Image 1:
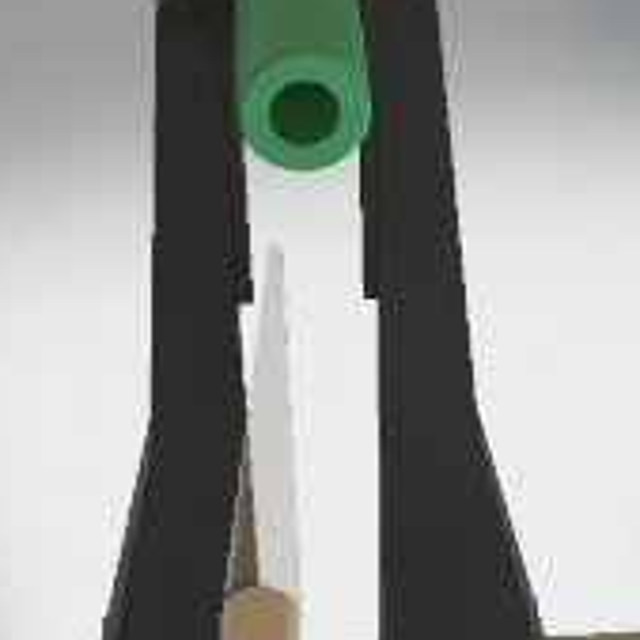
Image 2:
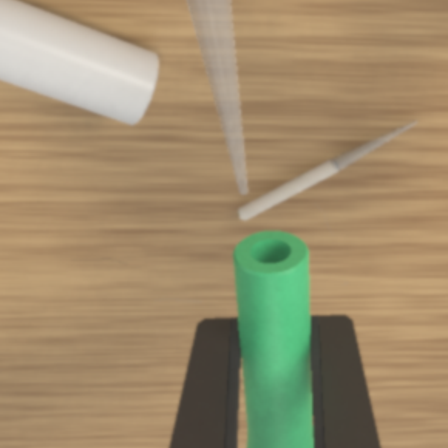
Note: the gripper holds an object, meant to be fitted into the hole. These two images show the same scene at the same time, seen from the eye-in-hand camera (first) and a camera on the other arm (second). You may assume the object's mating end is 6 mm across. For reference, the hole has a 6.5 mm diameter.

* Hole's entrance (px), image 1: [304, 114]
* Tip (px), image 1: [275, 249]
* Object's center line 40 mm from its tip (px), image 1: [262, 612]
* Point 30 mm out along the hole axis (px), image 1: [318, 298]
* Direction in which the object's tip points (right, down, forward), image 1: [0.01, -0.84, 0.55]
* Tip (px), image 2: [243, 192]
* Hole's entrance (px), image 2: [270, 251]
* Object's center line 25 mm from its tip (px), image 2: [217, 46]
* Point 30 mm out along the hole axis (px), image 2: [261, 76]
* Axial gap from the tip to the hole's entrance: 14 mm
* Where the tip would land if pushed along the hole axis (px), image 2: [249, 270]
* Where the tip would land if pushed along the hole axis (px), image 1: [271, 164]

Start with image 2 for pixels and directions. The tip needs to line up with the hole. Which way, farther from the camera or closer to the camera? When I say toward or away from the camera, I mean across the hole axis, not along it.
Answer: Farther

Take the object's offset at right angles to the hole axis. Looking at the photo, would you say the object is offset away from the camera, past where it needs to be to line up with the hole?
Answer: No

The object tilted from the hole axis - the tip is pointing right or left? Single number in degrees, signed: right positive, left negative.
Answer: 4.3

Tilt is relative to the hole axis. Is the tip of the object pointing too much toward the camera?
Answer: No

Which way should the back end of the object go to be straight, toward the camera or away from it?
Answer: Away from the camera, by 11.0°.

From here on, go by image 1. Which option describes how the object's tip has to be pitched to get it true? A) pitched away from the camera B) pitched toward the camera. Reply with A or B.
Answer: A

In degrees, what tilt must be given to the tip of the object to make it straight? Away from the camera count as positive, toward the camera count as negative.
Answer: +11.1°

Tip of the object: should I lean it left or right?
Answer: Left.
